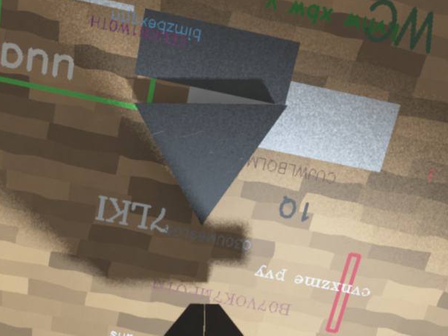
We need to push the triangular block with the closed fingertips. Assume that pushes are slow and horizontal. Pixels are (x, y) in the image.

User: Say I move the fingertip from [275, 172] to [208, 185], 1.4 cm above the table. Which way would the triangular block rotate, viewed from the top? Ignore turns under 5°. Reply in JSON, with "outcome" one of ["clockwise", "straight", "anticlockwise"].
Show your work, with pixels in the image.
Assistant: In the image, it goes mostly left.
The center of mass is at [207, 142].
The push's line passes below the center of mass.
Pushing left, below the center of mass, turns it clockwise.
Answer: {"outcome": "clockwise"}
